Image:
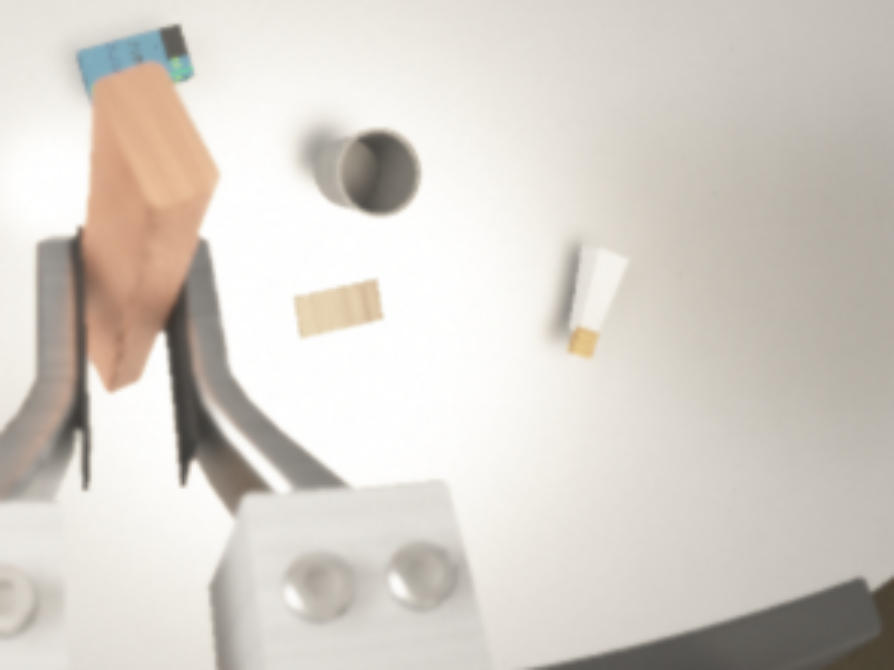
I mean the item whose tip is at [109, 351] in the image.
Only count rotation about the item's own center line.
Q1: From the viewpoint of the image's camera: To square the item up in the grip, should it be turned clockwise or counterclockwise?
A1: Clockwise
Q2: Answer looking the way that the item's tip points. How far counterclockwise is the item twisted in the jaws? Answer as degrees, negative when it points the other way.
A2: 22.2
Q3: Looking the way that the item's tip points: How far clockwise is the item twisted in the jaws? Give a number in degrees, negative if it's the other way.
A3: -22.2
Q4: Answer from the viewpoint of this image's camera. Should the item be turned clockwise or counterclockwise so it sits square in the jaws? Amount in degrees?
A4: 22.2° clockwise
